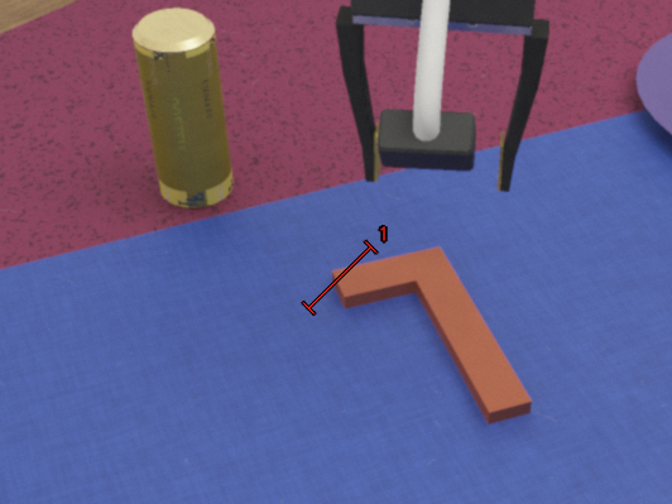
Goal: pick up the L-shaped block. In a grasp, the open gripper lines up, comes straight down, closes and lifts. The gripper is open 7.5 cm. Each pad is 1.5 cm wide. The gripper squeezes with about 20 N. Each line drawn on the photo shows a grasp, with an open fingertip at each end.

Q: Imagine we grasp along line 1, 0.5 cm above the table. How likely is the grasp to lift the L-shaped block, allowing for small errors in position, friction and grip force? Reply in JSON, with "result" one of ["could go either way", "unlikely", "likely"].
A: {"result": "unlikely"}
